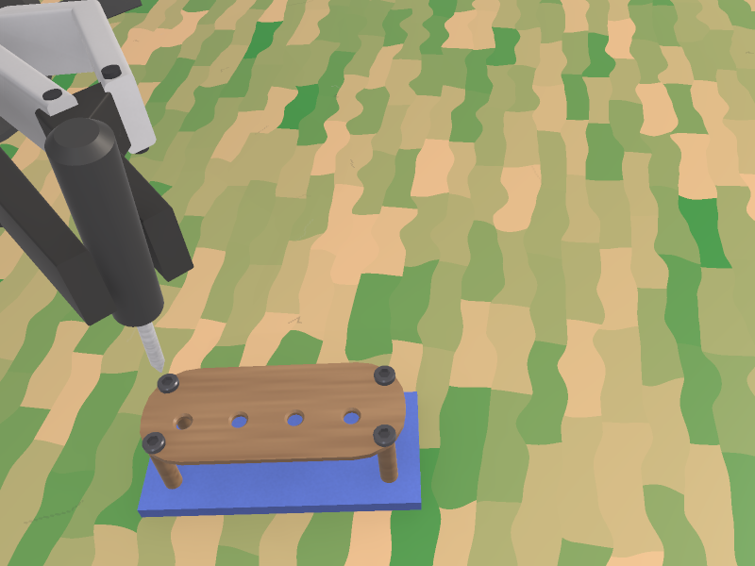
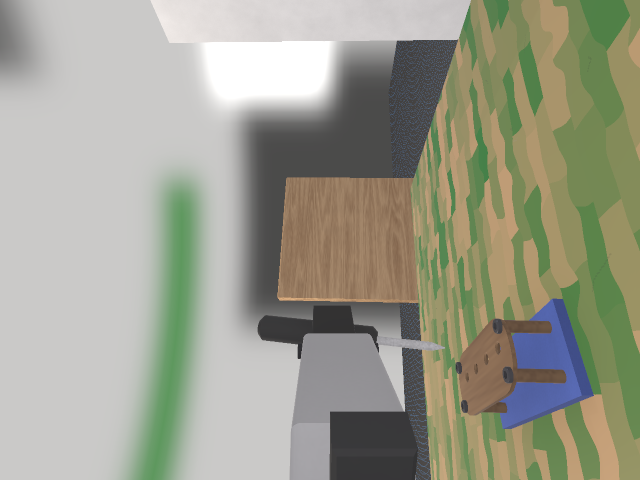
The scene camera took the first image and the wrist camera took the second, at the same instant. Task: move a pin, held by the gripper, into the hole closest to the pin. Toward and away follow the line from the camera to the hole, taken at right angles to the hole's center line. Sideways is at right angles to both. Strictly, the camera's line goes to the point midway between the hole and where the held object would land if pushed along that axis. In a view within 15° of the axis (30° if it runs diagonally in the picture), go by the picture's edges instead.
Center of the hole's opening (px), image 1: (182, 421)
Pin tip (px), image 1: (161, 371)
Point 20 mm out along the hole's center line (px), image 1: (162, 376)
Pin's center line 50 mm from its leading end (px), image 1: (116, 246)
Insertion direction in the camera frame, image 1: [0.07, 0.69, 0.72]
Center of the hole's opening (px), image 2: (497, 347)
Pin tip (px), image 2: (444, 347)
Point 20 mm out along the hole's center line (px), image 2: (447, 346)
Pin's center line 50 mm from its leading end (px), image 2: (325, 334)
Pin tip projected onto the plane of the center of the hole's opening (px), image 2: (498, 349)
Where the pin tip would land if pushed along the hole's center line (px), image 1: (182, 419)

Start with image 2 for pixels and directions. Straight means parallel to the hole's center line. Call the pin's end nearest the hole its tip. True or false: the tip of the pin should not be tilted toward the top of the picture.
False

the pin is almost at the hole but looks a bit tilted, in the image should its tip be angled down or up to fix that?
its tip should be angled up.

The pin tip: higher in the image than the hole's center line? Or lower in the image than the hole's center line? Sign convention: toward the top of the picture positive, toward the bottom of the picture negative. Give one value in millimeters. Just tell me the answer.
-0.5

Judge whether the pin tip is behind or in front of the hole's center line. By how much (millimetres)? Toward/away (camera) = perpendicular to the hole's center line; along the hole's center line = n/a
In front, 0.2 mm

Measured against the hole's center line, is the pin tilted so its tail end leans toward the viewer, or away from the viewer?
Away
